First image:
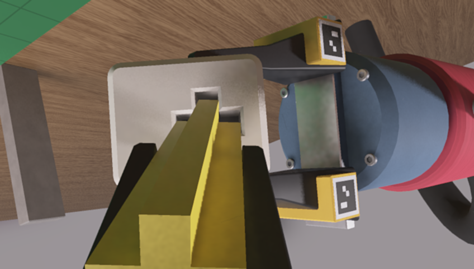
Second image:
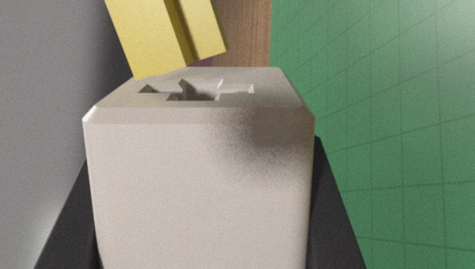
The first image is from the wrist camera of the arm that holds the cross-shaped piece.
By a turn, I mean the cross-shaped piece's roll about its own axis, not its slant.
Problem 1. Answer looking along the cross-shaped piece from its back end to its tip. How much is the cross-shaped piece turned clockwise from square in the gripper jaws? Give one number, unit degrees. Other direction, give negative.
0

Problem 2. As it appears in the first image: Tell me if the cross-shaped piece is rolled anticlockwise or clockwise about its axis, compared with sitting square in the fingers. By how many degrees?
0°
